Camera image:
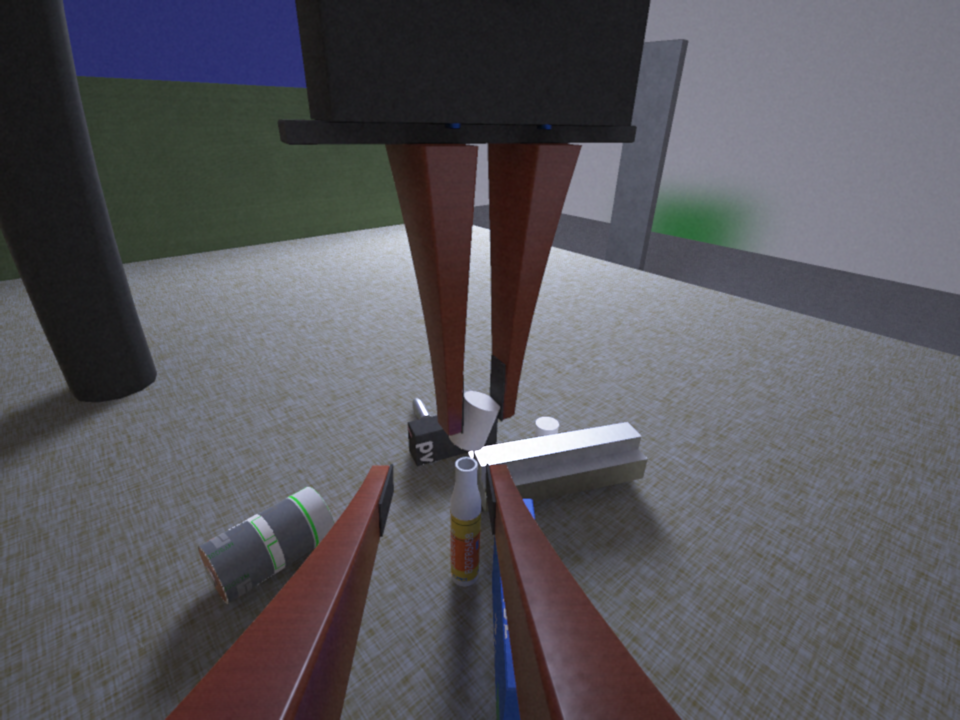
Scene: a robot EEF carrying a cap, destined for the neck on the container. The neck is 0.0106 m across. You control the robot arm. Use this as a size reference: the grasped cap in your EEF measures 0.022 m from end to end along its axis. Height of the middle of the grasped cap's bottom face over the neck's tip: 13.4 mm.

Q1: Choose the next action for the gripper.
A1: Tilt the cap's top 19.1° to the left and 7.3° nearer to the camera, pivoting on its bottom. Move the cap 0.001 m nearer to the camera. Then push it straight on.
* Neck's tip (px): (466, 464)
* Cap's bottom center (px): (465, 440)
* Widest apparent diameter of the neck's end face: 22 px
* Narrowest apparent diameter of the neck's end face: 14 px
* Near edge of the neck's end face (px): (466, 471)
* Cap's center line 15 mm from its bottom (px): (477, 413)
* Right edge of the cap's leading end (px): (483, 446)
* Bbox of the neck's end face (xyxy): [455, 456, 477, 471]
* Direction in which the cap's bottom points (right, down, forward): [-0.35, 0.88, 0.34]
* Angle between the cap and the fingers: 20.4°
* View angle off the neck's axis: 49.8°
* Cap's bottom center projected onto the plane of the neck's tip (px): (465, 463)
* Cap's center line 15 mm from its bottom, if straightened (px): (466, 414)
